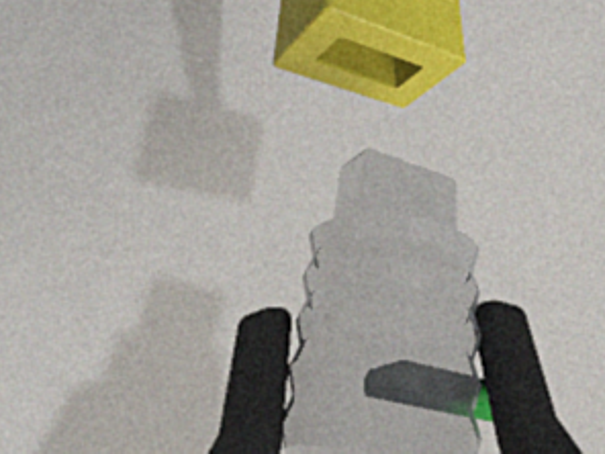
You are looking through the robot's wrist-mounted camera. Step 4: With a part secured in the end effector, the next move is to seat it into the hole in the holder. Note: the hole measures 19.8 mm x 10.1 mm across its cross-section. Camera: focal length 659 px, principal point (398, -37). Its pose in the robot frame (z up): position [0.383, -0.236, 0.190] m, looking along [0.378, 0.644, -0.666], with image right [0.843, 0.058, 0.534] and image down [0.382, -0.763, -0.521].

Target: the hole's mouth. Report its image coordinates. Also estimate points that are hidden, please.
(369, 64)
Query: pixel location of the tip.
(399, 172)
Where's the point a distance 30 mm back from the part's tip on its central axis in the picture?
(385, 370)
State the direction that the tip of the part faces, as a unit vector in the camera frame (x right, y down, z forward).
[0.07, -0.73, 0.68]
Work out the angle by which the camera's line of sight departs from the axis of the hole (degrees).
57.0°
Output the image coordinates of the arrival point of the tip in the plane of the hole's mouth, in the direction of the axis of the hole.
(396, 61)
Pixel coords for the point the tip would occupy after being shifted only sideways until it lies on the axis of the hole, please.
(368, 175)
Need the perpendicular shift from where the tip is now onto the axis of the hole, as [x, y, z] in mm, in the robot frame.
[-4.1, -0.5, -3.5]
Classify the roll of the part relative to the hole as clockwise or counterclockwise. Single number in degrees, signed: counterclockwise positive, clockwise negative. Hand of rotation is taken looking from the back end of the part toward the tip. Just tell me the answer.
1.6
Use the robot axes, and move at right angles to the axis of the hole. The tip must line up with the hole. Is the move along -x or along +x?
-x
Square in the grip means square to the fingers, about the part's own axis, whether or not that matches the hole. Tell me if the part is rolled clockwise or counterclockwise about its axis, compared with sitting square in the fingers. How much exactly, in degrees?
clockwise, 28.6°
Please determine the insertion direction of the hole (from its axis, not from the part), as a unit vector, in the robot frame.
[-0.05, 1.00, -0.07]
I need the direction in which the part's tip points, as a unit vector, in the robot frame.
[0.03, 1.00, -0.03]
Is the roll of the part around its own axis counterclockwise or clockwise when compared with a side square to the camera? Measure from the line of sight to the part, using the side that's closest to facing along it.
clockwise
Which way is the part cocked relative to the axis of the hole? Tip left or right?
right
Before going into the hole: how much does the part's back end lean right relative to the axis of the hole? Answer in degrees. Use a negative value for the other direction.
-5.2
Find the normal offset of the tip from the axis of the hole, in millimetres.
5 mm
